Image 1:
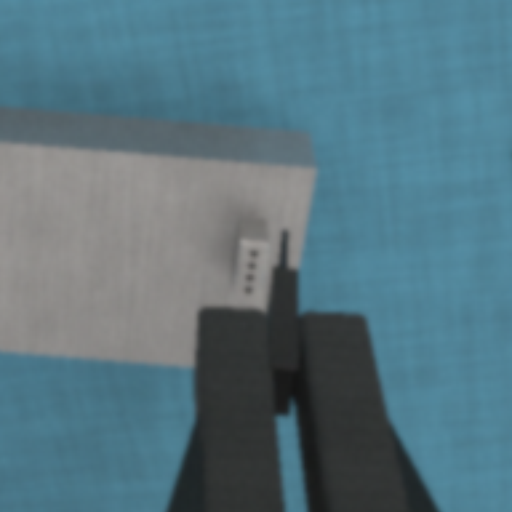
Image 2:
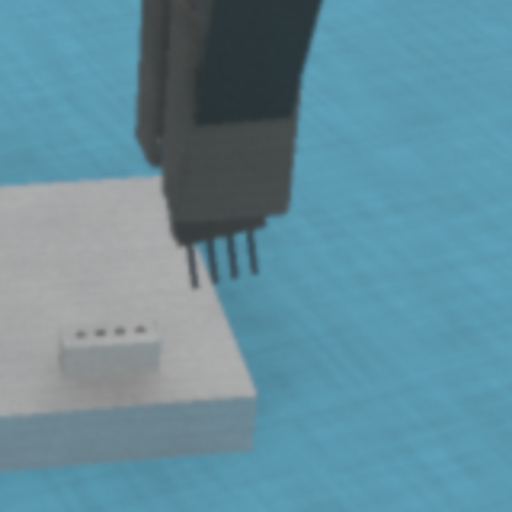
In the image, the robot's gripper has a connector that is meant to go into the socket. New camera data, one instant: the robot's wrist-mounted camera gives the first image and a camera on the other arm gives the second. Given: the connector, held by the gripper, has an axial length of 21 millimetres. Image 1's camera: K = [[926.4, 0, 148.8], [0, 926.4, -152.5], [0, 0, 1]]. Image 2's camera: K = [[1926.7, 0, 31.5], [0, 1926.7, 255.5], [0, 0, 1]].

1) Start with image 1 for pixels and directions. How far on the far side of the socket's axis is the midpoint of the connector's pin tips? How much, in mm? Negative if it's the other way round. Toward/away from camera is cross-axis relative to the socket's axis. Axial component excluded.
-12.9

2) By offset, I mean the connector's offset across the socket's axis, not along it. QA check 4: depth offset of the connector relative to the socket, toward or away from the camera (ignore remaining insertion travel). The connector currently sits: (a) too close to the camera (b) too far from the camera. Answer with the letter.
a

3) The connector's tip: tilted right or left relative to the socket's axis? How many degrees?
right, 7°

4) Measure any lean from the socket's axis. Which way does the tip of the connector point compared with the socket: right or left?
Right

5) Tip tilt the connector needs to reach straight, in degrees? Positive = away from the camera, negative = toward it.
+8°

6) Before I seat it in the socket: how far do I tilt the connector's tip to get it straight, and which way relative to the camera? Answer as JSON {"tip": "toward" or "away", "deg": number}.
{"tip": "away", "deg": 8}

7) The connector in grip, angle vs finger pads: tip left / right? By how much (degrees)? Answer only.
right, 6°

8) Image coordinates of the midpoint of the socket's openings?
[250, 272]

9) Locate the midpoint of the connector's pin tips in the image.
[282, 248]

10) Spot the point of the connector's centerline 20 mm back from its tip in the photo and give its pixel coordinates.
[279, 387]

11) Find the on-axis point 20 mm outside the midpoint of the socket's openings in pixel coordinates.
[260, 387]

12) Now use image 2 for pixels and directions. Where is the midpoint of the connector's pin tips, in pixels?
[225, 279]

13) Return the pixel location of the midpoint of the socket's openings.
[110, 331]

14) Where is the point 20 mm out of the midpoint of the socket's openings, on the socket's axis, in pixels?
[116, 194]

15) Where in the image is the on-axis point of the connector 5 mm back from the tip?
[220, 244]

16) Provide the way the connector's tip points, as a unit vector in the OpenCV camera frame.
[0.16, 0.87, 0.47]

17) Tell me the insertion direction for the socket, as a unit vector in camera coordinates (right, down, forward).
[-0.01, 0.84, 0.54]

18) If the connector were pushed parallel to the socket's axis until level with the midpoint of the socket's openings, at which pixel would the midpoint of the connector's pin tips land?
[220, 334]

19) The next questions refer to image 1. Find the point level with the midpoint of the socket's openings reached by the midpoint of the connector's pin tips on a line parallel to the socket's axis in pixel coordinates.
[277, 207]

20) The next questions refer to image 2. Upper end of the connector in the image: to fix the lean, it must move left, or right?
right

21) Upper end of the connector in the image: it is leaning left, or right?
left
